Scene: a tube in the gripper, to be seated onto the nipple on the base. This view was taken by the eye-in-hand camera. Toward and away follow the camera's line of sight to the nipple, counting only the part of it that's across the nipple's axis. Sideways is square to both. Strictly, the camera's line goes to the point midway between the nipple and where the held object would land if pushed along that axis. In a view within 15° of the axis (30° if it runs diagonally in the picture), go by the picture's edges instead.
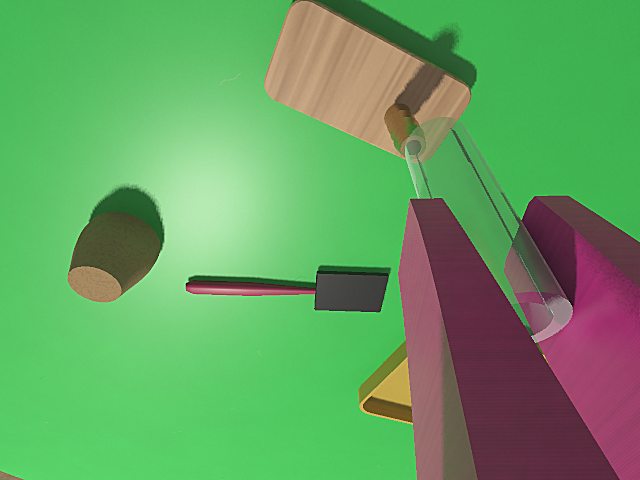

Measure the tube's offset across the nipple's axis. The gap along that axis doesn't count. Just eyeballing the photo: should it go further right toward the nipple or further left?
It should go further left.
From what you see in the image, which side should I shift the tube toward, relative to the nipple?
The left
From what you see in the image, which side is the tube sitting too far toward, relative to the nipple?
The right
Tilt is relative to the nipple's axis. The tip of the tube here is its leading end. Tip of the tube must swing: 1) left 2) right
1
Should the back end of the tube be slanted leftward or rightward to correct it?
It should be slanted rightward.
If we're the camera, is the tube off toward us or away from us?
toward us
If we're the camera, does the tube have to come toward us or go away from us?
away from us
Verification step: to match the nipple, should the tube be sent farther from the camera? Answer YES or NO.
YES
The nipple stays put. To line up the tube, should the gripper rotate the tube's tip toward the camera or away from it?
Rotate the tip 5° away from the camera.
